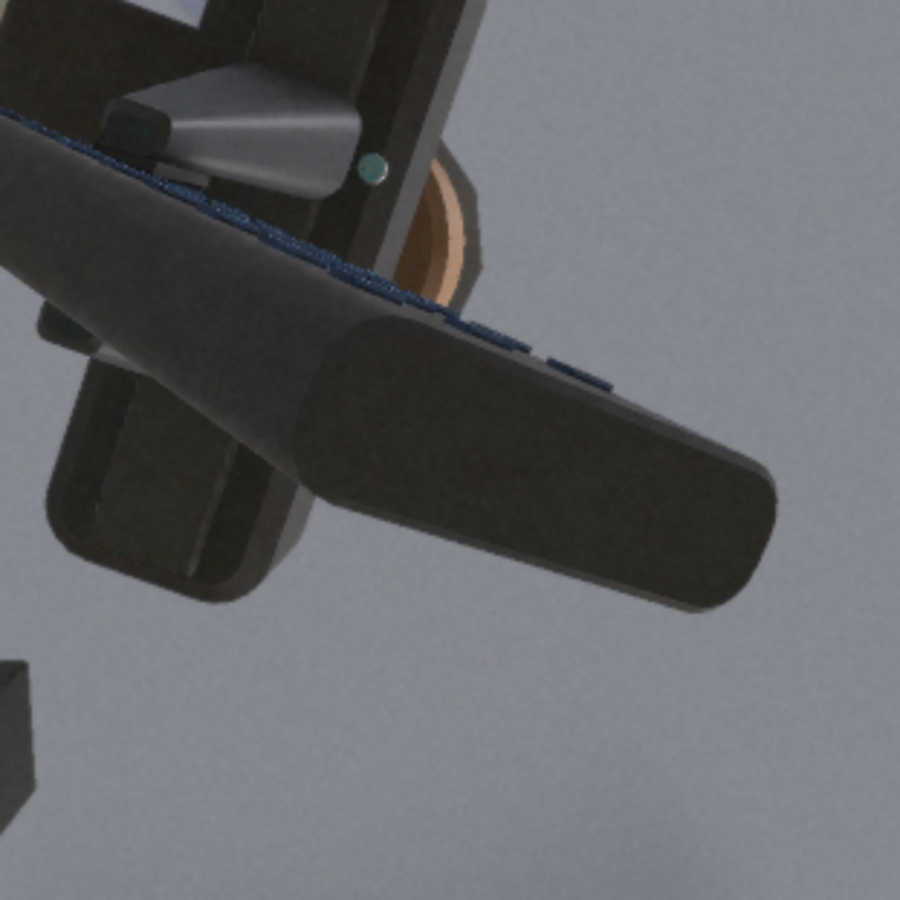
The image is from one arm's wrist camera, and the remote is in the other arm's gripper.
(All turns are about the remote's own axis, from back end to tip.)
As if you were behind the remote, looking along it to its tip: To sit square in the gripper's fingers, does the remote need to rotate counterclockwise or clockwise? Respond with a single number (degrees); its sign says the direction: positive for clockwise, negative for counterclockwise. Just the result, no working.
5
